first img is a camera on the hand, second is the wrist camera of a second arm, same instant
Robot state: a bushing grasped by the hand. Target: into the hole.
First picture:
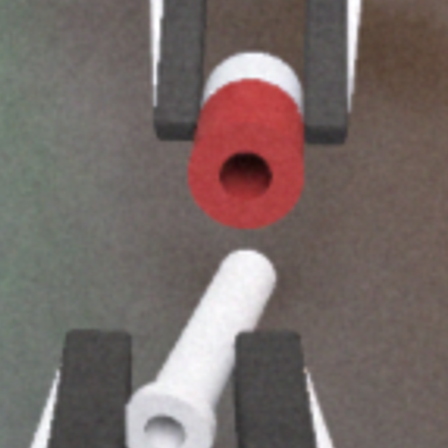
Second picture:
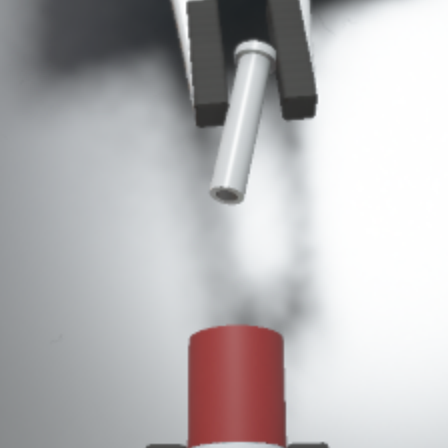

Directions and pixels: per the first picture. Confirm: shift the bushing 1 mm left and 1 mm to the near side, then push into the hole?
No. Swing the bushing's back end 11° right, pivoting on its leading end. Then make that move, and slide it straight in.
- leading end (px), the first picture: [247, 275]
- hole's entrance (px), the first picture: [245, 176]
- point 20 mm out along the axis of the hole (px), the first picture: [239, 239]
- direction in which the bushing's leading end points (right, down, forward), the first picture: [0.29, -0.26, 0.92]
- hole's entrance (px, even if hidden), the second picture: [236, 340]
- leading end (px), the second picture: [226, 195]
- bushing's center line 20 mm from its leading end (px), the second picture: [245, 106]
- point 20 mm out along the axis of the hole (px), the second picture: [234, 232]
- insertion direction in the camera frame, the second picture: [0.00, 0.89, -0.46]
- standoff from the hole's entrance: 28 mm
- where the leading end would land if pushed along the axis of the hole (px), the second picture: [227, 342]
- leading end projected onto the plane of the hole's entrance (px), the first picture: [255, 182]
